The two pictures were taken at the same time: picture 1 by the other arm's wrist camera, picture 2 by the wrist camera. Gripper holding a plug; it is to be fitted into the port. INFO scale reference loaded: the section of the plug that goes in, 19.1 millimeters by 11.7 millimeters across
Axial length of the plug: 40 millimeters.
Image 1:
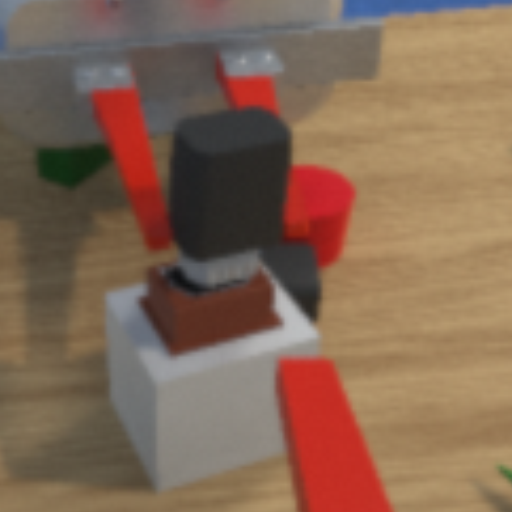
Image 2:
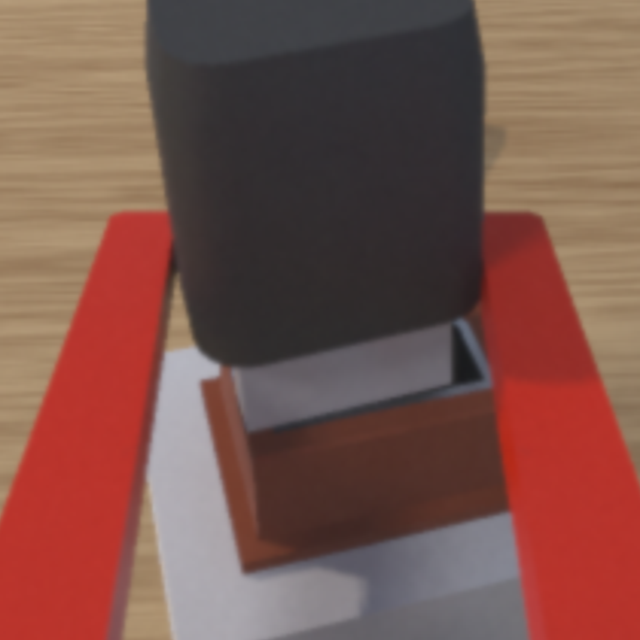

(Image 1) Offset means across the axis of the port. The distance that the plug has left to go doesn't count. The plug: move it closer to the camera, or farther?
Closer
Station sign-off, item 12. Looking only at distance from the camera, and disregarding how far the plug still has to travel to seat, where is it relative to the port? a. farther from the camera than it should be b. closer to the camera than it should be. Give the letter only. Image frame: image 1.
a
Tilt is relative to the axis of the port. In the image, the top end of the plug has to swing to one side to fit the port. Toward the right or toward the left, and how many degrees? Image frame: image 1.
Toward the left, 3°
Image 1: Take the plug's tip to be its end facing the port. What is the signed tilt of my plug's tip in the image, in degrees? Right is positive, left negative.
-3°
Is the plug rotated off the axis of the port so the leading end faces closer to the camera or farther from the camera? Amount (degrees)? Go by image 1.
Farther, 1°
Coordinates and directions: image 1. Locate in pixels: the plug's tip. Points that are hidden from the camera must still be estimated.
(221, 267)
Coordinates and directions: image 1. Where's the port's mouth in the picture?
(209, 274)
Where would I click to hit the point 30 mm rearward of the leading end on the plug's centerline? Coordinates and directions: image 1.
(230, 165)
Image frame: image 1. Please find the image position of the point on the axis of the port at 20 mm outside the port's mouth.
(211, 207)
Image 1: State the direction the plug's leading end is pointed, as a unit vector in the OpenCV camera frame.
[-0.01, 0.79, 0.61]
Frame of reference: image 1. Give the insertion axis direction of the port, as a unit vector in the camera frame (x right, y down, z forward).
[0.03, 0.81, 0.59]
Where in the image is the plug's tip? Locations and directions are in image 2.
(334, 364)
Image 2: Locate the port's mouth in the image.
(367, 355)
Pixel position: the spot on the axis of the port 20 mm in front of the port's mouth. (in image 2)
(367, 192)
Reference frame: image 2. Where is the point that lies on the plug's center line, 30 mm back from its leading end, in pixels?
(314, 99)
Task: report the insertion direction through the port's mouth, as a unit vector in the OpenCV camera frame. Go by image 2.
[0.02, 0.84, 0.54]
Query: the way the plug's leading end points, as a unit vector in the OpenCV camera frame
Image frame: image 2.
[0.06, 0.85, 0.52]
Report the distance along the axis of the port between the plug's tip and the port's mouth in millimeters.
0.6 mm
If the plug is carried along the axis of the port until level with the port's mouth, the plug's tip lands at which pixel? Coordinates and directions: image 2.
(334, 369)
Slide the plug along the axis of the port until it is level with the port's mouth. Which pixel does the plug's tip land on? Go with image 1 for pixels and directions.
(221, 269)
